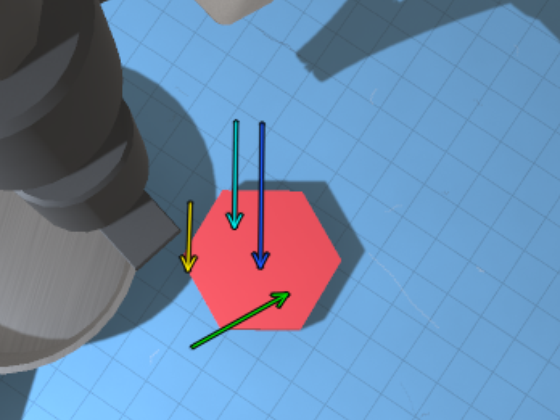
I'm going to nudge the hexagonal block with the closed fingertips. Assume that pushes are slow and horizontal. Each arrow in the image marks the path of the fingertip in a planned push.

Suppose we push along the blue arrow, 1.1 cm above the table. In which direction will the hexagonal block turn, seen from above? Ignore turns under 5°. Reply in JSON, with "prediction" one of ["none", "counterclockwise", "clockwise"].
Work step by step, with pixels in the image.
The push goes from (262, 123) to (260, 266).
In the image, it goes mostly down.
The center of mass is at (261, 261).
The push's line passes through the center of mass.
Pushing down, through the center of mass, slides it with almost no turn.
Answer: {"prediction": "none"}
